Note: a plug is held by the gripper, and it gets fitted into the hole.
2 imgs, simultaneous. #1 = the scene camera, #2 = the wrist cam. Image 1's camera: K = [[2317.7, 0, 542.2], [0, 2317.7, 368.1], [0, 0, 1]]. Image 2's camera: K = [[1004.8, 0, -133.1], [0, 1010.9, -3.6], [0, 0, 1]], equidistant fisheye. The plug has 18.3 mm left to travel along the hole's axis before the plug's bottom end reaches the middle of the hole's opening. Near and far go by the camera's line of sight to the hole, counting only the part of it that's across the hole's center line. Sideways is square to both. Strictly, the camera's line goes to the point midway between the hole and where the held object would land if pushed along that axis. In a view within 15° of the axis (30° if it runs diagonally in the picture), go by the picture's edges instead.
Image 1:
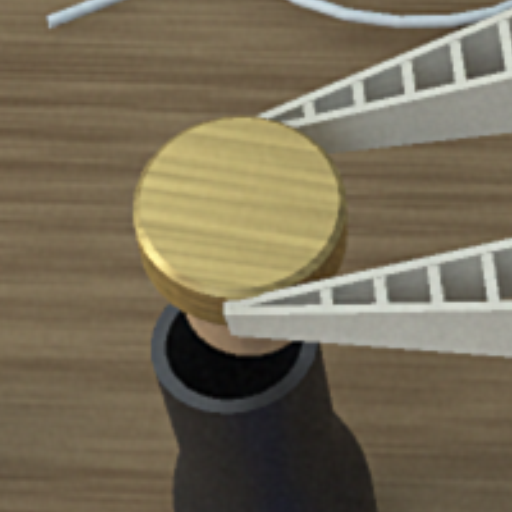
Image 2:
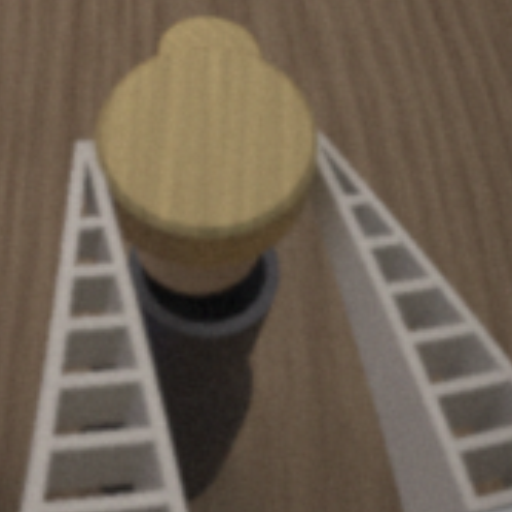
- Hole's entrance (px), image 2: [204, 267]
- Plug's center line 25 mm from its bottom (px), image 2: [206, 143]
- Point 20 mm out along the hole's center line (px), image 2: [222, 198]
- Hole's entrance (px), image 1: [234, 341]
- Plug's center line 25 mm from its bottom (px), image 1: [240, 210]
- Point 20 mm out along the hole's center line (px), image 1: [215, 268]
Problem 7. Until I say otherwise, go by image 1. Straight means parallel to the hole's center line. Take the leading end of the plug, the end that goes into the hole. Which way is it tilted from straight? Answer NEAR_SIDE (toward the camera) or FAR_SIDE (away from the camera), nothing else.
FAR_SIDE
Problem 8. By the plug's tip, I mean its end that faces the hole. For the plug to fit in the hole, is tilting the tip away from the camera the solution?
No
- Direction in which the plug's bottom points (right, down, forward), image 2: [0.23, 0.66, 0.71]
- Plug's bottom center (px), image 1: [250, 296]
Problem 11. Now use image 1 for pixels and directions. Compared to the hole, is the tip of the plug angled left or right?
Left.
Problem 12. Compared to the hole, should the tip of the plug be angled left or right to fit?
Right.
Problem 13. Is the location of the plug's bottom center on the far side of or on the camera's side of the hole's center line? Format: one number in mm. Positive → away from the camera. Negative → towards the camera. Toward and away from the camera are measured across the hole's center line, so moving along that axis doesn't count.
-5.2
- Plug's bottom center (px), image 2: [198, 234]
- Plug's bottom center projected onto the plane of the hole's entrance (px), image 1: [265, 362]
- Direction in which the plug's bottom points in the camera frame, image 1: [-0.06, 0.45, 0.89]
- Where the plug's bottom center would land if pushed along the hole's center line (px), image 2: [183, 295]
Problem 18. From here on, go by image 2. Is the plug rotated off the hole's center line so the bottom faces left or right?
Right
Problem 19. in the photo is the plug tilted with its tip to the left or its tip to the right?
right
